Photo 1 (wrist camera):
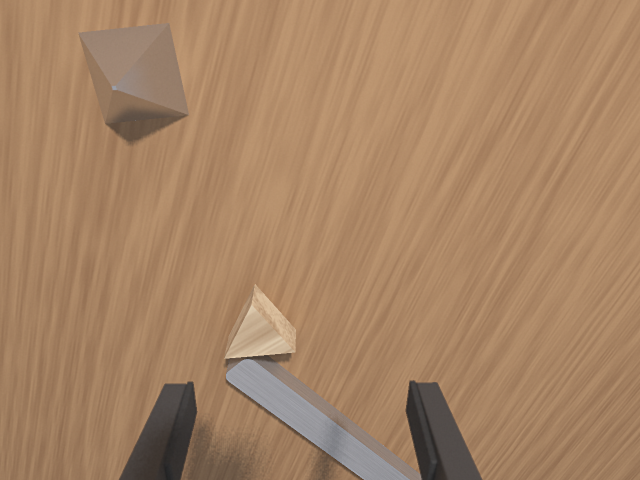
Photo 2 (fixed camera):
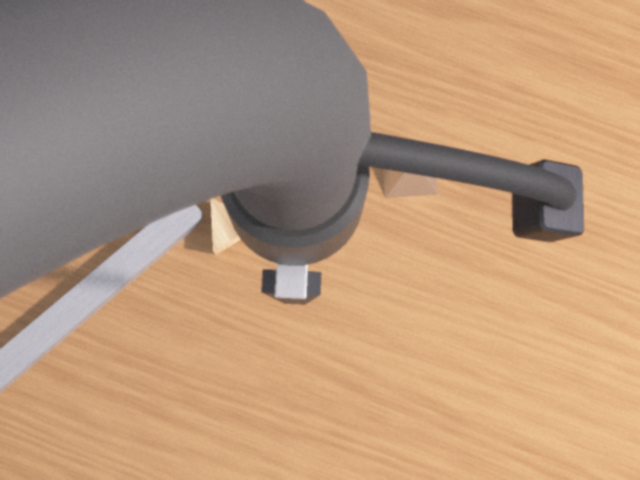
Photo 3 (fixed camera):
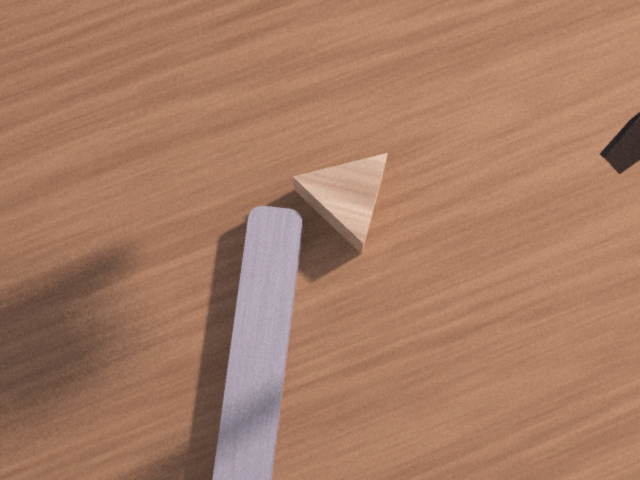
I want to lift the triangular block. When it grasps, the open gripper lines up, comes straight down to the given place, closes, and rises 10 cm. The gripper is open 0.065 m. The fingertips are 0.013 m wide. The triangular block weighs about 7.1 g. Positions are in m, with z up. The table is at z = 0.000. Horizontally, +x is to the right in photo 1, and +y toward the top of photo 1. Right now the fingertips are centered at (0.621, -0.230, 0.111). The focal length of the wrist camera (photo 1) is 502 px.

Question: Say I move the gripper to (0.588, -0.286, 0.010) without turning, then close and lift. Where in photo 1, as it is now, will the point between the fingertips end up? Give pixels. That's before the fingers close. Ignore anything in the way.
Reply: (244, 336)

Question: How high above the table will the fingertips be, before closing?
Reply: 0.010 m

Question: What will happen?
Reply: It's held firmly, and lifts cleanly.
